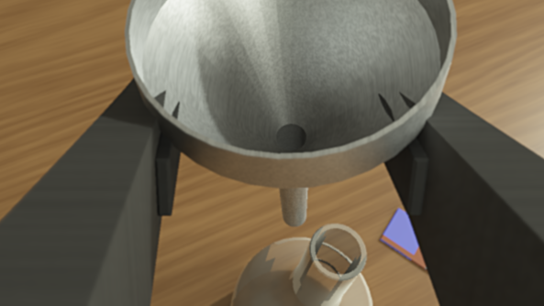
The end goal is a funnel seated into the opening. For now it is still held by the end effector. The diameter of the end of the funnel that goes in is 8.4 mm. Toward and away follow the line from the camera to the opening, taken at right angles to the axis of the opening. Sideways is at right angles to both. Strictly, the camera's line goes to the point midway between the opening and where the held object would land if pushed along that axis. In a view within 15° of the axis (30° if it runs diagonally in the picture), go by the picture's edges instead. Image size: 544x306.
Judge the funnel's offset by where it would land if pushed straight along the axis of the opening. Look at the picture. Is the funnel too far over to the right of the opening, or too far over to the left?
left
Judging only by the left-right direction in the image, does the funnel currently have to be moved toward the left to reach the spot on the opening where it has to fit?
No
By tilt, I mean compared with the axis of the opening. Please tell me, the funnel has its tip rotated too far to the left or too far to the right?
Too far to the right.
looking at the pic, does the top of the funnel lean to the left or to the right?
left
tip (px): [294, 215]
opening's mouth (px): [338, 250]
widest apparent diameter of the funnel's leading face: 24 px
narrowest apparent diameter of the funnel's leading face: 22 px
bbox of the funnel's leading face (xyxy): [282, 204, 306, 226]
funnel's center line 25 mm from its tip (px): [292, 177]
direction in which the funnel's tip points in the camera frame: [0.09, 0.59, 0.80]
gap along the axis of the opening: 8 mm
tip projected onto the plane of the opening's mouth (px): [290, 225]
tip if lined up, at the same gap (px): [344, 241]
